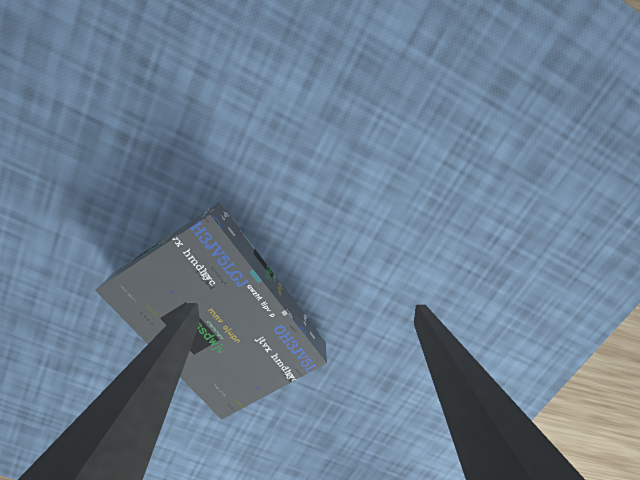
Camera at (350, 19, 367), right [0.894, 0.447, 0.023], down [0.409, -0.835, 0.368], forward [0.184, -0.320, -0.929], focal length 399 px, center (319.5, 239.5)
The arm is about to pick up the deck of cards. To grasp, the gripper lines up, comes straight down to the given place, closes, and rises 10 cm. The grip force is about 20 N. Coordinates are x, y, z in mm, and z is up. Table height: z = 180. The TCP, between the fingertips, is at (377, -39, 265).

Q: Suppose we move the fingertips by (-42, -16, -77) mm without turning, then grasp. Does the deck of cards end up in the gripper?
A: No

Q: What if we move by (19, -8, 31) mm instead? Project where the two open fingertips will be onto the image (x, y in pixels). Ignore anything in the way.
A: (228, 437) and (495, 436)

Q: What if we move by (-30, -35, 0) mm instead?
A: (66, 364) and (274, 364)

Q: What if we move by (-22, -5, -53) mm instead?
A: (177, 232) and (333, 234)

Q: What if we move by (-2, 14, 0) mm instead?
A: (208, 269) and (433, 271)

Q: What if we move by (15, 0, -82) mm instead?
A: (270, 233) and (399, 235)

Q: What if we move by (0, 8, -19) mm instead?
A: (222, 261) and (413, 263)

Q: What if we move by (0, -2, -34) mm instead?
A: (220, 267) and (389, 269)

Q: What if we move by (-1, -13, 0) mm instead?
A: (181, 344) and (390, 345)
